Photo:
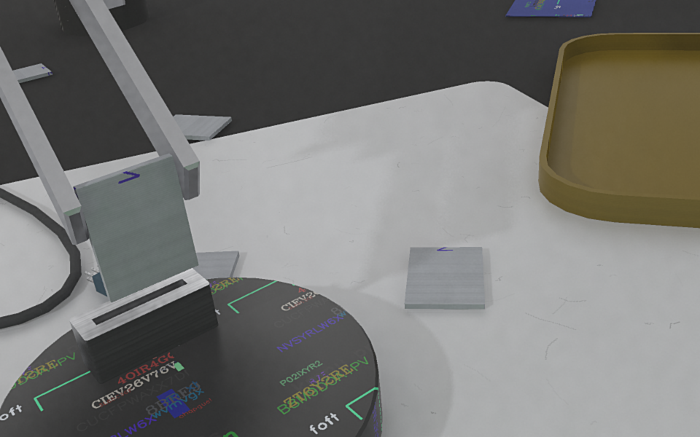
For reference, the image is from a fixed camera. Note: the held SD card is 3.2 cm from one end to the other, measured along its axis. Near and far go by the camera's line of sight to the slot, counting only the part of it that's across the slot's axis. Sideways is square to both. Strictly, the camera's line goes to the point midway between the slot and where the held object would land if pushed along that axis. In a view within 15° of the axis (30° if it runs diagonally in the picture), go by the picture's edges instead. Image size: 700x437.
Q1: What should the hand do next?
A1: Move the held SD card 5 mm left. Then guide it straight in.
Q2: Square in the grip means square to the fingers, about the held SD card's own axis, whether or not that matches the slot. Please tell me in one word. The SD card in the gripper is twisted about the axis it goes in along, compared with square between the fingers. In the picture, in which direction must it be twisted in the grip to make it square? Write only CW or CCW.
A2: CW
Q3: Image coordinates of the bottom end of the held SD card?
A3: (154, 282)
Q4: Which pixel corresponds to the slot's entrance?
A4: (140, 301)
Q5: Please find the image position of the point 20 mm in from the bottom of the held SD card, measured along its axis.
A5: (136, 214)
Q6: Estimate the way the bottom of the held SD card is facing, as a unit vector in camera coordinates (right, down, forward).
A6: [0.10, 0.86, 0.50]
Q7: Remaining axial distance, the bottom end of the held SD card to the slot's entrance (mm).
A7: 4 mm
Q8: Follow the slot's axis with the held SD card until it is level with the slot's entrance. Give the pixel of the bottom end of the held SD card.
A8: (158, 296)
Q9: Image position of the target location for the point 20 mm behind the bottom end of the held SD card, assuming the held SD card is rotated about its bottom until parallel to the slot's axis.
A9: (137, 214)
